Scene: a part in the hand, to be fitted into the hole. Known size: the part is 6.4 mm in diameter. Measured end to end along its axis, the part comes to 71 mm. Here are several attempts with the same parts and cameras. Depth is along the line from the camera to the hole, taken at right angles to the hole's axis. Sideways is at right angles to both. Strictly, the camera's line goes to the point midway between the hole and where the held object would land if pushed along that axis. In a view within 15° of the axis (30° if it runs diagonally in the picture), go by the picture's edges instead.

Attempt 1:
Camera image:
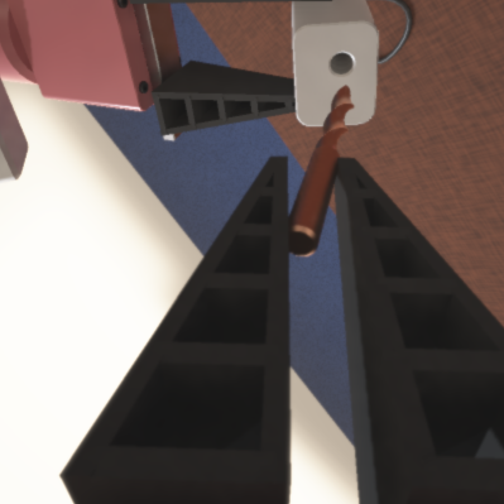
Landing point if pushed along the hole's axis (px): (340, 70)

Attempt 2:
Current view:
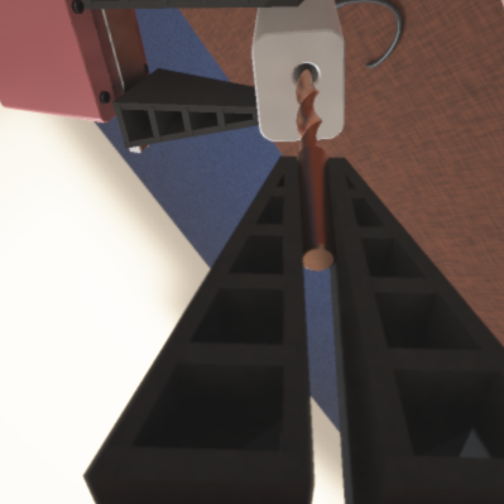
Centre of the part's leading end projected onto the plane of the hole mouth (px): (306, 75)

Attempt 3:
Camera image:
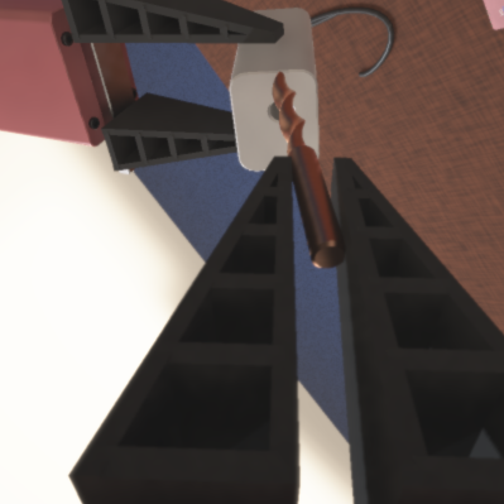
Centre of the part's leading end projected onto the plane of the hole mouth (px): (281, 75)

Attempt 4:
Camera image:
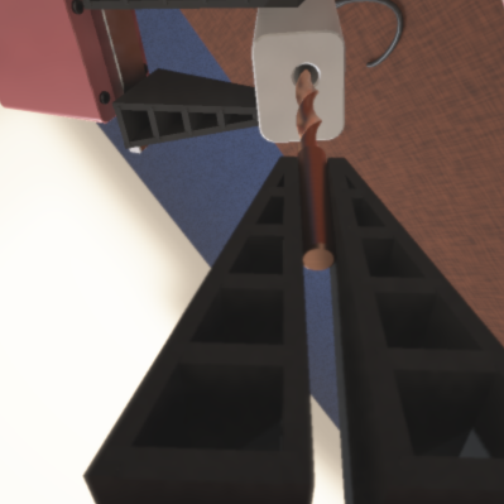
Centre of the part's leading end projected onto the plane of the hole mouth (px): (306, 76)

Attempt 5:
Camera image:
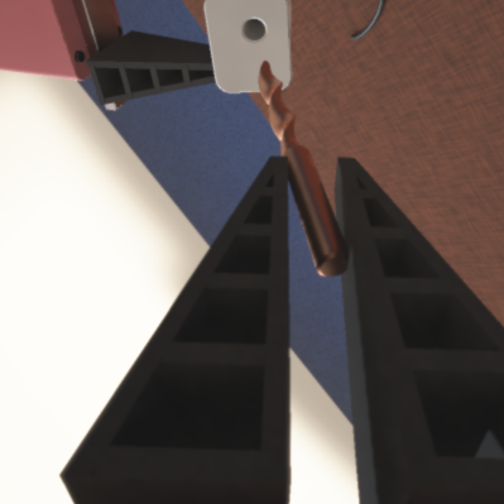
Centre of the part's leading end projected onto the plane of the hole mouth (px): (268, 33)

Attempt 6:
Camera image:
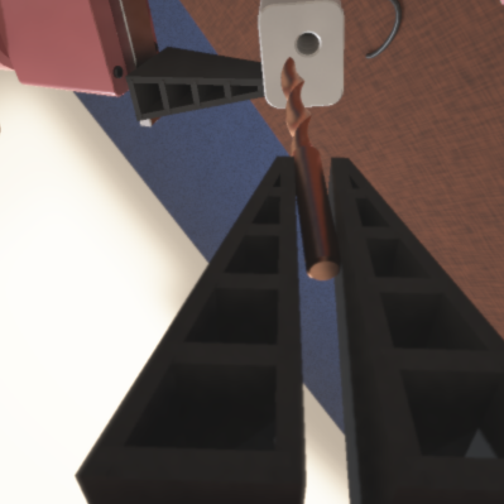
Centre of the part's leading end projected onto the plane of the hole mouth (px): (290, 40)

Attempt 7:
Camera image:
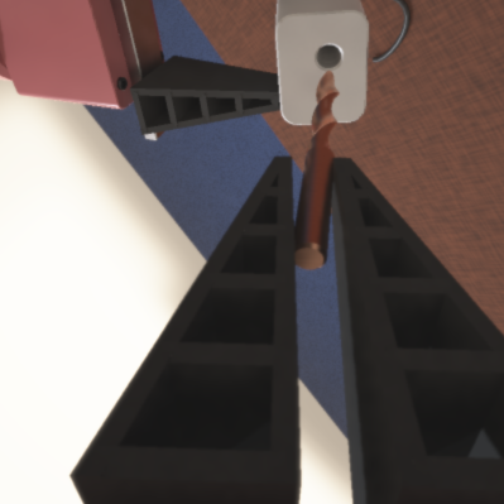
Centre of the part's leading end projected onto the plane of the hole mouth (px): (328, 71)

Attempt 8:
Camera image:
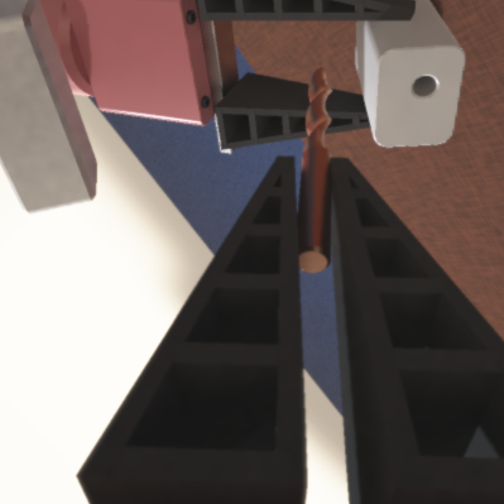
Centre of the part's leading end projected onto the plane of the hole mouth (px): (318, 60)
